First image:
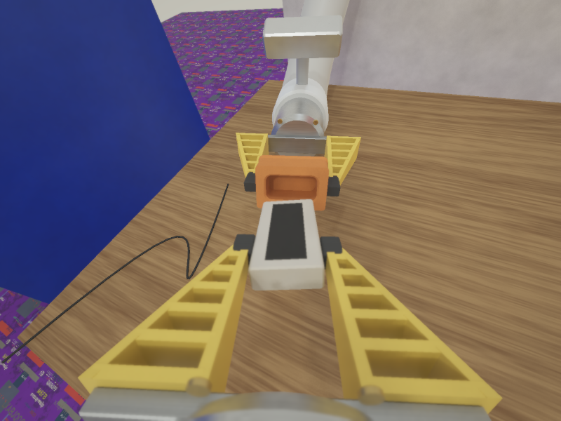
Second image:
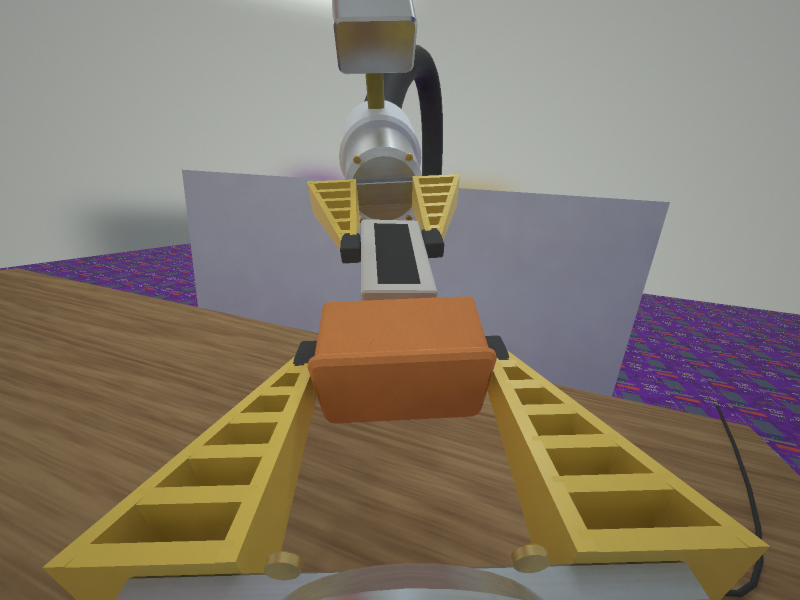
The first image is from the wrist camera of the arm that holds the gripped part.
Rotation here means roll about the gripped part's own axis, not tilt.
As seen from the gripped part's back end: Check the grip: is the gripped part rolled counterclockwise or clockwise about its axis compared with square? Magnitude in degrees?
counterclockwise, 5°
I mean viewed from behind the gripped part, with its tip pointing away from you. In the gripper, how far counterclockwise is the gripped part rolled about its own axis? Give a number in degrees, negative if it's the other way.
5
